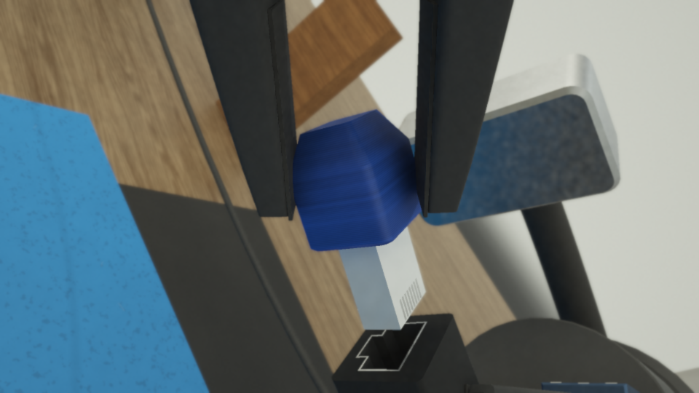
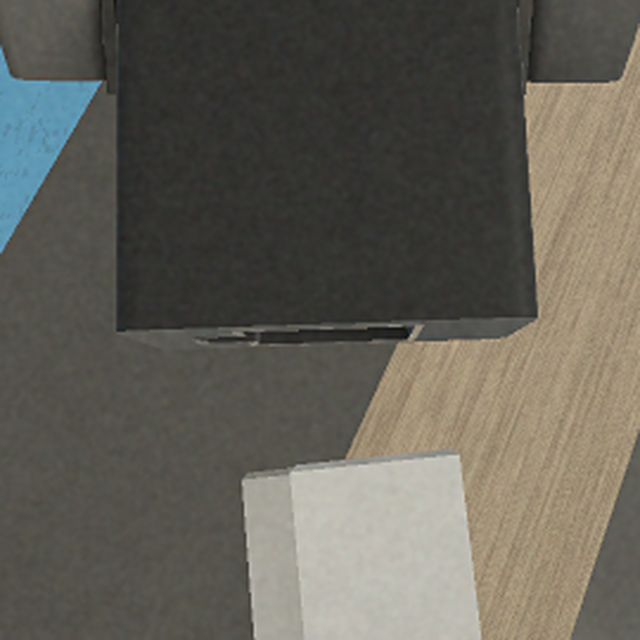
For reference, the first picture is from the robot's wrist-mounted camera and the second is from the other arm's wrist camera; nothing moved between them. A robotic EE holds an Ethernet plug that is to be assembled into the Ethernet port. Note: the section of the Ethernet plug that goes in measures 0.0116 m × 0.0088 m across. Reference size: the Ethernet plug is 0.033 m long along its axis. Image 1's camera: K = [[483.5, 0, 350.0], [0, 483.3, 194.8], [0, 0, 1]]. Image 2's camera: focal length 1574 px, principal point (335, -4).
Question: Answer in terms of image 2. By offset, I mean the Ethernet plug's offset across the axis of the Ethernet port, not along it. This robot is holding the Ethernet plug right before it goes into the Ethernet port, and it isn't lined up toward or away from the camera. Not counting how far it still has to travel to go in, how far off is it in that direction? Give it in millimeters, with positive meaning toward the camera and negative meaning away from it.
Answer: +2 mm
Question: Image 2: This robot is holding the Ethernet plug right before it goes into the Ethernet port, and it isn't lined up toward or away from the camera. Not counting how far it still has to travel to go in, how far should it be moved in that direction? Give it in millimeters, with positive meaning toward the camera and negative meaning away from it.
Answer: -2 mm
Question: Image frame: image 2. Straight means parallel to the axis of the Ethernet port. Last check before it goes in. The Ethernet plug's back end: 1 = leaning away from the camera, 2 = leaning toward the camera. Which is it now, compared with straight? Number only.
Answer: 2
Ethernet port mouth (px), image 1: (393, 345)
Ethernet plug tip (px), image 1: (396, 311)
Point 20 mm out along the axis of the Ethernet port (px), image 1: (349, 240)
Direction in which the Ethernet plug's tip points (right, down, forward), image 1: [0.29, 0.93, 0.21]
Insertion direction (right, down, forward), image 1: [0.37, 0.90, 0.22]
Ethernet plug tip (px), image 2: (376, 460)
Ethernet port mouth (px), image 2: (330, 335)
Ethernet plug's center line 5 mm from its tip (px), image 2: (389, 586)
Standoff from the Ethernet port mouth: 5 mm
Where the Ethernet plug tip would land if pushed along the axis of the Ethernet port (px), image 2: (371, 331)
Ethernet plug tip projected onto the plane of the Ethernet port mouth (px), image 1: (407, 338)
